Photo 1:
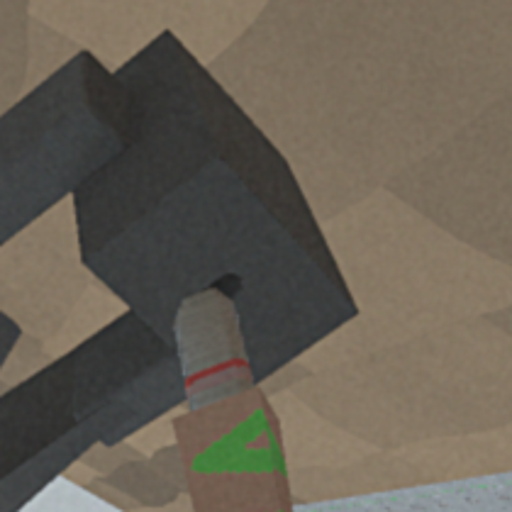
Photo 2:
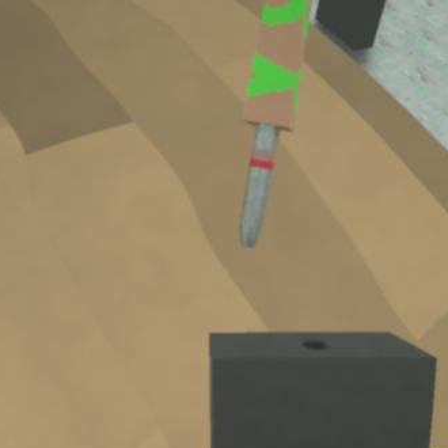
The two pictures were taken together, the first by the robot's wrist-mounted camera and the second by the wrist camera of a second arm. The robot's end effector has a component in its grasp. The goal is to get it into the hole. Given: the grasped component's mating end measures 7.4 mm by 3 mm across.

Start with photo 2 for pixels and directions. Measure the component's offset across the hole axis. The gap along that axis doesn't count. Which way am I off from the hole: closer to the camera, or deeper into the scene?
Deeper into the scene.

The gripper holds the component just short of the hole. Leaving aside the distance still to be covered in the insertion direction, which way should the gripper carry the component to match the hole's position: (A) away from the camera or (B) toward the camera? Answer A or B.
B

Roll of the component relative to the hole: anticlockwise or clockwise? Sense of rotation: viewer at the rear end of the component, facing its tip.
Clockwise

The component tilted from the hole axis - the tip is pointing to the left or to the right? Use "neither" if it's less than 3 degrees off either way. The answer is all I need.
Left

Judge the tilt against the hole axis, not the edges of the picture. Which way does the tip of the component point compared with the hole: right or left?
Left

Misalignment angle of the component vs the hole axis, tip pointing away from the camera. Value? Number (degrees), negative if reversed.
+6

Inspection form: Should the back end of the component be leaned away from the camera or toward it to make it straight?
The back end should be leaned 6° away from the camera.
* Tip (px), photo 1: (200, 298)
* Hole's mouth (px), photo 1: (217, 294)
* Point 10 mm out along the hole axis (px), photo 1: (230, 337)
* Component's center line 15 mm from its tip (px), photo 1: (221, 396)
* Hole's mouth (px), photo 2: (315, 344)
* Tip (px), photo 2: (248, 245)
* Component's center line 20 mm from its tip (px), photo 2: (270, 114)
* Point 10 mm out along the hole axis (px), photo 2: (316, 278)
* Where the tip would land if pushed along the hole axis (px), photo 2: (248, 342)
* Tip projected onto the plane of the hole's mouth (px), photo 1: (183, 235)

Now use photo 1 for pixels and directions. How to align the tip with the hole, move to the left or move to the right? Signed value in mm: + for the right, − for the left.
+2.1

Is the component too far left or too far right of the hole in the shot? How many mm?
Left, 2.1 mm
